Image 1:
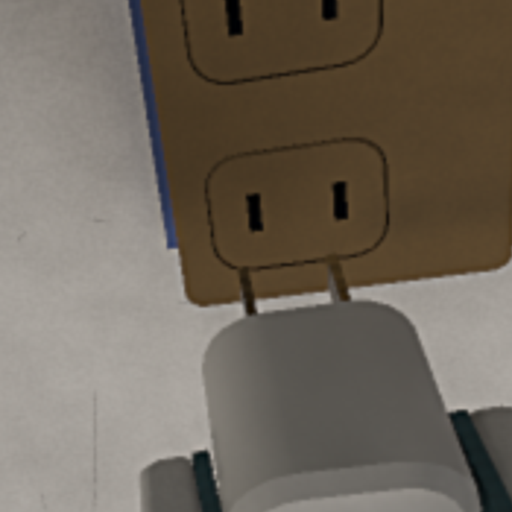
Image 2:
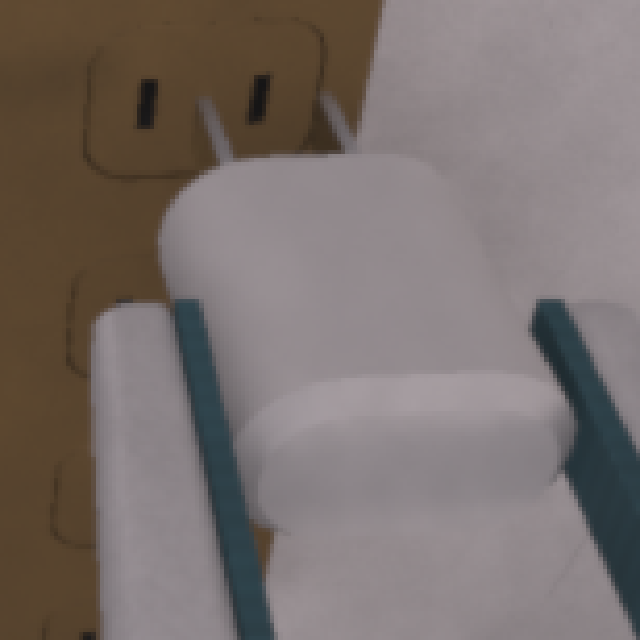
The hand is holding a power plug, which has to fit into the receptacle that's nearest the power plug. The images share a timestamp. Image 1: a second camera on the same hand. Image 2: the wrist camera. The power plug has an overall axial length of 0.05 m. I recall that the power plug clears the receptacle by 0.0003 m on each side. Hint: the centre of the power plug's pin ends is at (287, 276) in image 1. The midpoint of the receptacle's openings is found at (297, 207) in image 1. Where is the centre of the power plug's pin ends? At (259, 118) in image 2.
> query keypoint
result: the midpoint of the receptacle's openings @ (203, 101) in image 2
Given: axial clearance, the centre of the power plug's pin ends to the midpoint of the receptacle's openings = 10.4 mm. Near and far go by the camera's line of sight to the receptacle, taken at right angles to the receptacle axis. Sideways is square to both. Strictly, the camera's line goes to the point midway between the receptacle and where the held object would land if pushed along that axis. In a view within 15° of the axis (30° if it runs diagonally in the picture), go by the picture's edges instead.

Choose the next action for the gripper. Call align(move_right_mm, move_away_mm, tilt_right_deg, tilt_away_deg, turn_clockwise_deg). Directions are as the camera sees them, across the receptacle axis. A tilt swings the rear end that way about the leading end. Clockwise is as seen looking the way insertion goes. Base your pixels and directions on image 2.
align(-4.8, 3.4, 1, 2, 0)
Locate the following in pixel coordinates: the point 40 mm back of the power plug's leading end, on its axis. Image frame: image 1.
(337, 472)
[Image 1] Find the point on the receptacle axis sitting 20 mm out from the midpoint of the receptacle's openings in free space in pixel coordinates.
(315, 283)
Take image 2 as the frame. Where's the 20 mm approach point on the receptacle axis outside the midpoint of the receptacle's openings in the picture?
(248, 215)
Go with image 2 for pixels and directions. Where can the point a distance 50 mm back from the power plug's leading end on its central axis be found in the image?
(407, 474)
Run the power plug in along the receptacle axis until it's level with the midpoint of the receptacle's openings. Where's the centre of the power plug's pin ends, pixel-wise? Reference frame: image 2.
(234, 62)
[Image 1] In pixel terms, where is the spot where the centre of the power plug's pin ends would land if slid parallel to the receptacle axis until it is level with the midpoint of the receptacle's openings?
(279, 237)
